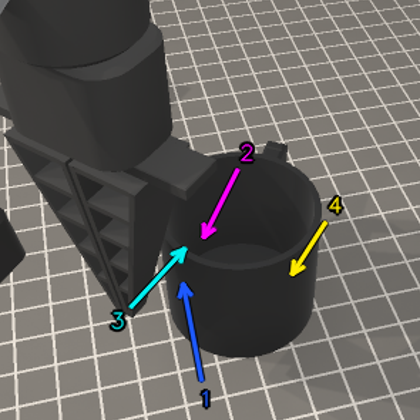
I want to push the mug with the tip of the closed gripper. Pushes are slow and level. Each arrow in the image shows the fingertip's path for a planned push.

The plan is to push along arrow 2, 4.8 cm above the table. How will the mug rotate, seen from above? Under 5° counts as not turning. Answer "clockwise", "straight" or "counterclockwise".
counterclockwise
